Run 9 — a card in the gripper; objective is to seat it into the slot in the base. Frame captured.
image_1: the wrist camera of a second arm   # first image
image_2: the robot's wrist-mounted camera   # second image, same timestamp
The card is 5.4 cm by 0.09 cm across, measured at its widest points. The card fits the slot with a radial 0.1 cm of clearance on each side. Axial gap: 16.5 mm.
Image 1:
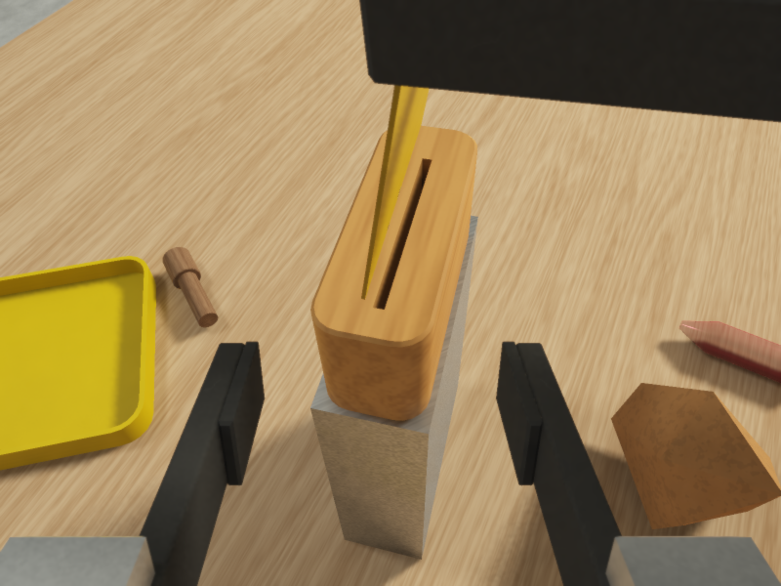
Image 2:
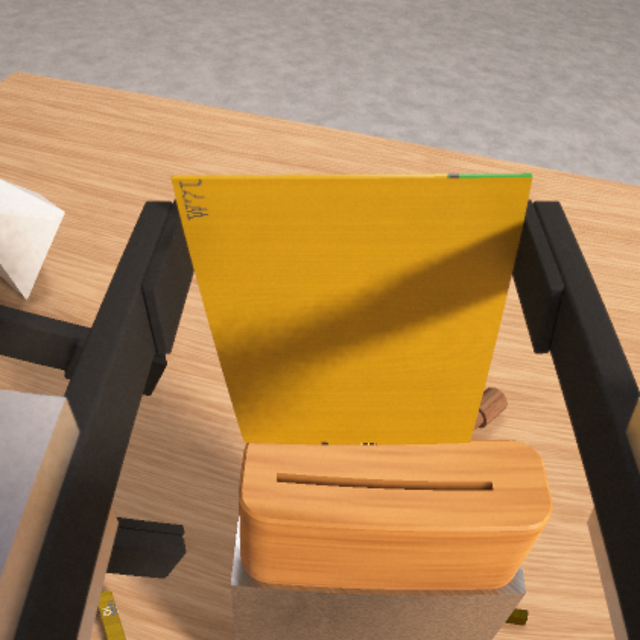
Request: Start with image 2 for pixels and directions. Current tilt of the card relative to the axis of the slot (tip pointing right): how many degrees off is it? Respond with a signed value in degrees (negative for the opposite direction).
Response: 4.6
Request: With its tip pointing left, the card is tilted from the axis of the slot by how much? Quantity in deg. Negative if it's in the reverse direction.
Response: -4.6
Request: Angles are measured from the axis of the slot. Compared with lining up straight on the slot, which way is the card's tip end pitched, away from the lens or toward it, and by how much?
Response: Away from the lens, 11.1°
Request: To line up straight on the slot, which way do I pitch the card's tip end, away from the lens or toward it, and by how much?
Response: Toward the lens, 11.1°
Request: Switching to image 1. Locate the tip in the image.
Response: (393, 203)
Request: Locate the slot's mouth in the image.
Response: (405, 226)
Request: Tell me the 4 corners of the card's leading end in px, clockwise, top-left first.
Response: (416, 127), (420, 128), (366, 294), (362, 293)
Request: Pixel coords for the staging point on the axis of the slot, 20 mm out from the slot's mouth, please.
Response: (405, 166)
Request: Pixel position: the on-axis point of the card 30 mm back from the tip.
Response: (413, 106)
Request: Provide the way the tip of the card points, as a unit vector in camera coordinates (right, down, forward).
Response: [-0.10, 0.49, 0.87]
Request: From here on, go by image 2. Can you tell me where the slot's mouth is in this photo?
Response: (386, 484)
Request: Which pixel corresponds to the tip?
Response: (356, 443)
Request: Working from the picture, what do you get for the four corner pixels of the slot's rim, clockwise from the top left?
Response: (276, 472), (491, 481), (493, 490), (276, 481)
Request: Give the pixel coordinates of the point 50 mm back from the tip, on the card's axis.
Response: (354, 322)
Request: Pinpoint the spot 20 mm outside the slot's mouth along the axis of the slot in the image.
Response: (398, 439)
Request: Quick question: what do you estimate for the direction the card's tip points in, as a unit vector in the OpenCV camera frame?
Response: [0.01, 0.77, 0.64]
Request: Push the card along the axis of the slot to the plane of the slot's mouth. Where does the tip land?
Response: (349, 480)
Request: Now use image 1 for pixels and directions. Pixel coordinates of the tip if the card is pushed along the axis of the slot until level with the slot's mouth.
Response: (395, 251)
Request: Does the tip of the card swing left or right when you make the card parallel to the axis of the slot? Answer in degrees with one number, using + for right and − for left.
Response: 8.0
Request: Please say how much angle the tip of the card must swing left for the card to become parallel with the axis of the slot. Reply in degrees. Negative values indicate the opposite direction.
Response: -8.0
